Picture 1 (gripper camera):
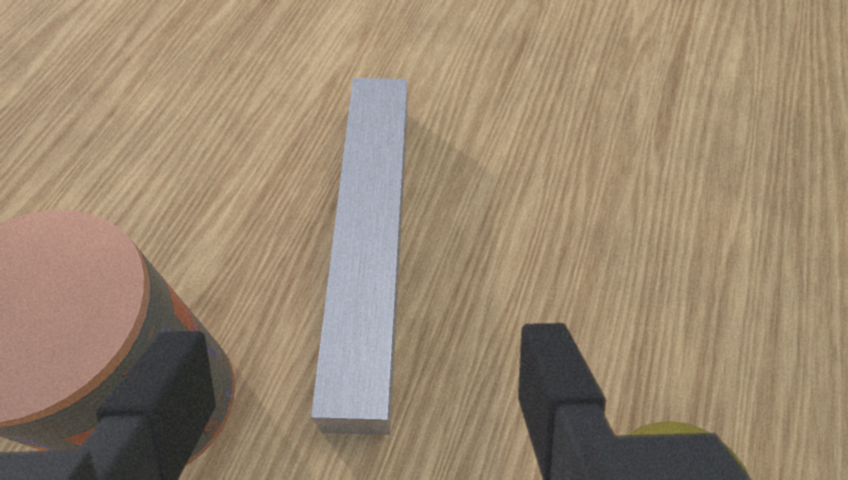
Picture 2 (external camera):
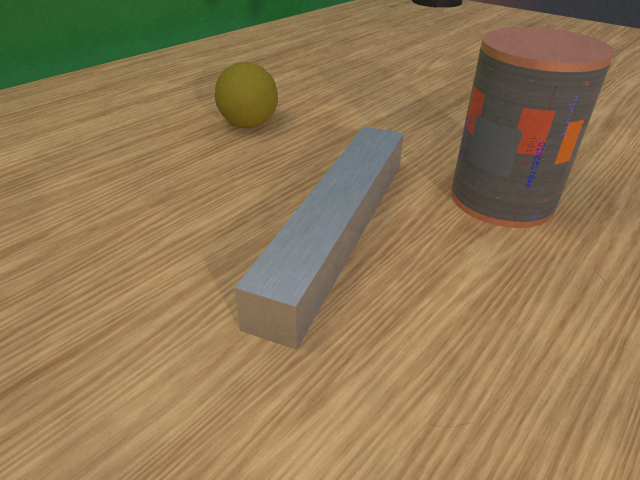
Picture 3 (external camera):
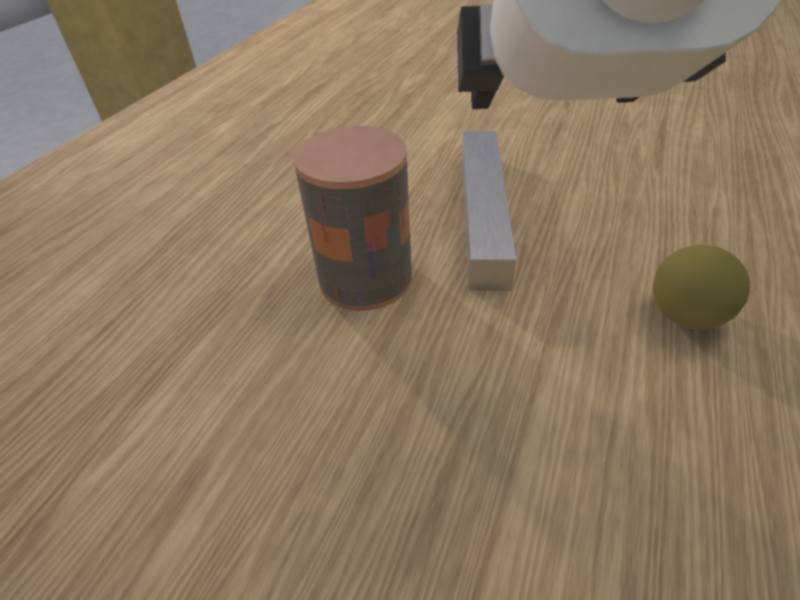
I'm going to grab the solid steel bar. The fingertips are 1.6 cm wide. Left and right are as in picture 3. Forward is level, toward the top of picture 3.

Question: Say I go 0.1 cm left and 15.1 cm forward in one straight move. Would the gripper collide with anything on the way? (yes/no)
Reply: no
